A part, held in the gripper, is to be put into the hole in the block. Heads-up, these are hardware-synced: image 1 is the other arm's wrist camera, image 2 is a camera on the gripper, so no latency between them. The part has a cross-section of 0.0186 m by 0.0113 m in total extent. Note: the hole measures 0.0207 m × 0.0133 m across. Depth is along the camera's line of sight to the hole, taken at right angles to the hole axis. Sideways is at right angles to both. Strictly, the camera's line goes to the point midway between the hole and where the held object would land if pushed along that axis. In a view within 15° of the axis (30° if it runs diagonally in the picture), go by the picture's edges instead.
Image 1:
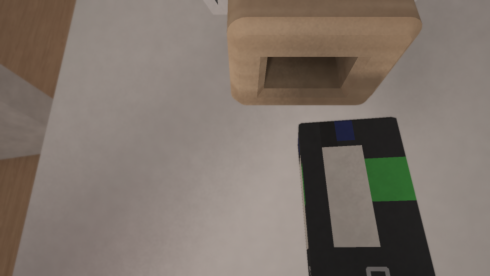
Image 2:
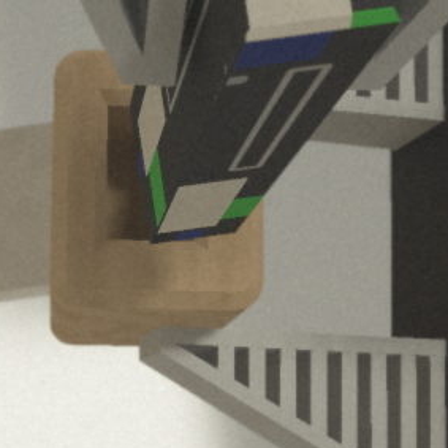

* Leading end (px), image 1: [341, 130]
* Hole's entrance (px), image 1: [307, 79]
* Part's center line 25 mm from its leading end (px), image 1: [361, 256]
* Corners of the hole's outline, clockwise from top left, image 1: [267, 61], [360, 61], [341, 94], [263, 94]
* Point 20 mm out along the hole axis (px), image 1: [316, 156]
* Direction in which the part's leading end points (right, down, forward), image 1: [0.00, -0.91, 0.41]
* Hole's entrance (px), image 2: [152, 169]
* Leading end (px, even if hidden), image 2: [181, 171]
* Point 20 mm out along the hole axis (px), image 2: [170, 114]
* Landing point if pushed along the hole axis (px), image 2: [166, 205]
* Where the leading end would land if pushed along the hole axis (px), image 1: [332, 74]
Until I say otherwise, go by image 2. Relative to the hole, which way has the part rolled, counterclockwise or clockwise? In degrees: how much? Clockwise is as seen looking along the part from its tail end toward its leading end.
Counterclockwise, 9°
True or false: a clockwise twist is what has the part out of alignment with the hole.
False
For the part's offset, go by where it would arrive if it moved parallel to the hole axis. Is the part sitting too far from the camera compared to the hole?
No
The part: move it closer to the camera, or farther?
Farther
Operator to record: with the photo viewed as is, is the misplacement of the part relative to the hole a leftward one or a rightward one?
Rightward
